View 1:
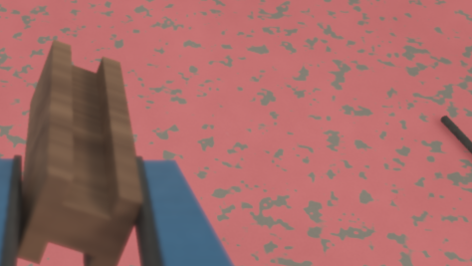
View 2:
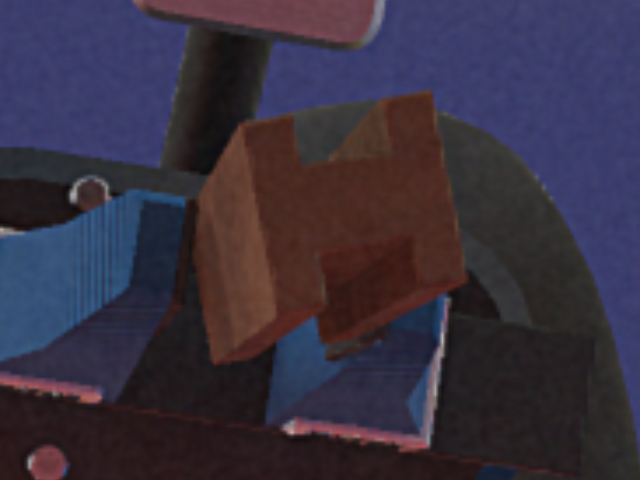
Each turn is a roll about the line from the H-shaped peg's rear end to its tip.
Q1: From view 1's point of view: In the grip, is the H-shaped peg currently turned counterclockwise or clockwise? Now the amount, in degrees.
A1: clockwise, 19 deg
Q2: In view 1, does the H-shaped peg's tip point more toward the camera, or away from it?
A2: away
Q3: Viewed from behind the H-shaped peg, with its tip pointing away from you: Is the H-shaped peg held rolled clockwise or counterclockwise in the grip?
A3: clockwise
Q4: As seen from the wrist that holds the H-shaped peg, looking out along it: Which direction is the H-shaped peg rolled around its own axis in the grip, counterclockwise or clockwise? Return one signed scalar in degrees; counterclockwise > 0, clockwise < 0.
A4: -19
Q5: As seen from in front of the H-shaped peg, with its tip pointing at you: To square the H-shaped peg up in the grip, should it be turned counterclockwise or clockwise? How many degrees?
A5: clockwise, 19 deg
